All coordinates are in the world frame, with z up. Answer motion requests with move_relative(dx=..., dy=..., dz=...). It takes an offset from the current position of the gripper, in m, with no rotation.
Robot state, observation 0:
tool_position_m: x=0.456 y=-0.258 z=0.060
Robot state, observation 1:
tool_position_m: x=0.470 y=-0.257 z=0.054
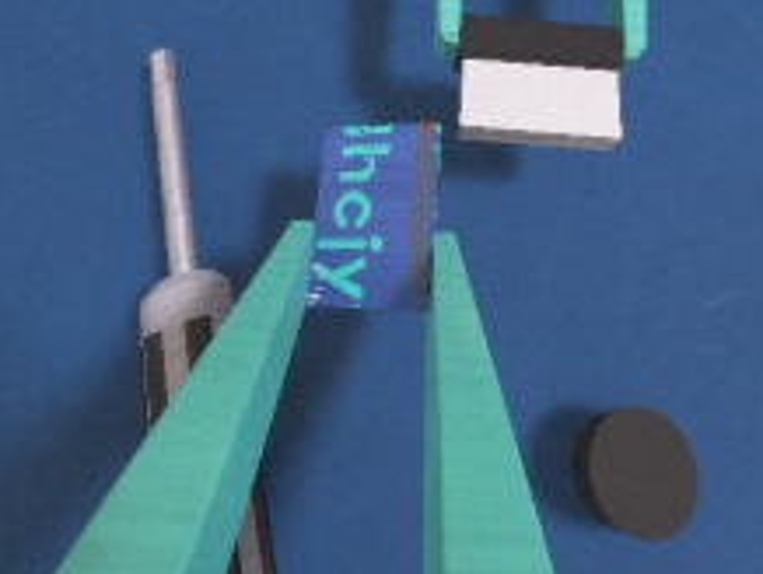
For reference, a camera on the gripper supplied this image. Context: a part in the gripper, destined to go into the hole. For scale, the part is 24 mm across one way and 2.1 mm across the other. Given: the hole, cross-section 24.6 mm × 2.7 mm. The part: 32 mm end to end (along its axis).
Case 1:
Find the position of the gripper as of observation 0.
x=0.456 y=-0.258 z=0.060
